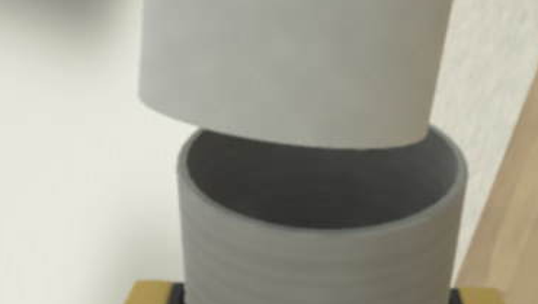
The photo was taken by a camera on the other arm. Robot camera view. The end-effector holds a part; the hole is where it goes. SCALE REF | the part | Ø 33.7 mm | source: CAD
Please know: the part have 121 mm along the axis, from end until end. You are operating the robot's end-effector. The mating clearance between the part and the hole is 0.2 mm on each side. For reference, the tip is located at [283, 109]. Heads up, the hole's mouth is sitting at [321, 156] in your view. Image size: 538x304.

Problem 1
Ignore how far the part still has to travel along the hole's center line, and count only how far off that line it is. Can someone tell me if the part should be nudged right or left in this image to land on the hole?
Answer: It should be nudged right.

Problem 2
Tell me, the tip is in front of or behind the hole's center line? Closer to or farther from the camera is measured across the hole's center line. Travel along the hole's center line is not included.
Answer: in front

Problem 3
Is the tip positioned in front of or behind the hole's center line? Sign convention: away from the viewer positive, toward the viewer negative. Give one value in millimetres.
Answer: -3.8

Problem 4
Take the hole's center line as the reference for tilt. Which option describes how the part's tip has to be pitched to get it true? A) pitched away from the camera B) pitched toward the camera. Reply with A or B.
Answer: A

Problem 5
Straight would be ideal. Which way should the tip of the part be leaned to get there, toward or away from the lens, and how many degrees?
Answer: Away from the lens, 13.8°

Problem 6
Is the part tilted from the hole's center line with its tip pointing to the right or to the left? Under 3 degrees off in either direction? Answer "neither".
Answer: left

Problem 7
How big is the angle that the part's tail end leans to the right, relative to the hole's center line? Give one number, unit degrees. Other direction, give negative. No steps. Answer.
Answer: 6.4

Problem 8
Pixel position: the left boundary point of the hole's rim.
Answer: [187, 154]

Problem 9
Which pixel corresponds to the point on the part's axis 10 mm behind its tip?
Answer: [294, 19]

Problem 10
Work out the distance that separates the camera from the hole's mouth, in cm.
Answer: 11.2 cm

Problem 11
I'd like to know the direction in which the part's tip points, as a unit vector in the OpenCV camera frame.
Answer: [-0.13, 0.90, 0.43]

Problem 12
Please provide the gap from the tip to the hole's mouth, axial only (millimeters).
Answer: 8.0 mm

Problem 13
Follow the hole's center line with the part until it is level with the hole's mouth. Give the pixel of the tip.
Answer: [283, 170]

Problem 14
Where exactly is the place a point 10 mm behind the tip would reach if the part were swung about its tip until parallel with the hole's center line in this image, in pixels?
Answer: [284, 24]

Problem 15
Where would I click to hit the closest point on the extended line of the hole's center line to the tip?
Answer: [324, 96]

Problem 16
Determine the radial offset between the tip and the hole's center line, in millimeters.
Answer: 6.1 mm
